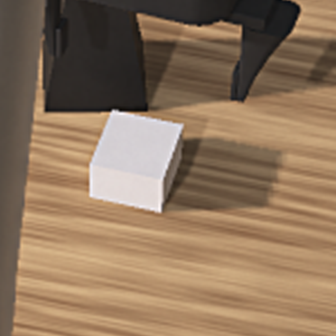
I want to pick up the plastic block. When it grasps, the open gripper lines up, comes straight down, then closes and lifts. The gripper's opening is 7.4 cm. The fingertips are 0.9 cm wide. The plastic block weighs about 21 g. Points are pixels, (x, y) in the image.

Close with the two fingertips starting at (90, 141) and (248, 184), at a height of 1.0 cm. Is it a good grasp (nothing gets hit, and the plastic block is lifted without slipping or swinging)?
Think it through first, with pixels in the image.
Way in: clear.
The fingers overlap it by 1.1 cm from their tips.
Width at the pads: 3.2 cm
Once gripped, the pads press on it head-on.
Weight: about 21 g
Center of mass: (136, 160), 0.4 cm horizontally from the middle of where it's gripped
The pads can hold that.
Answer: Yes.
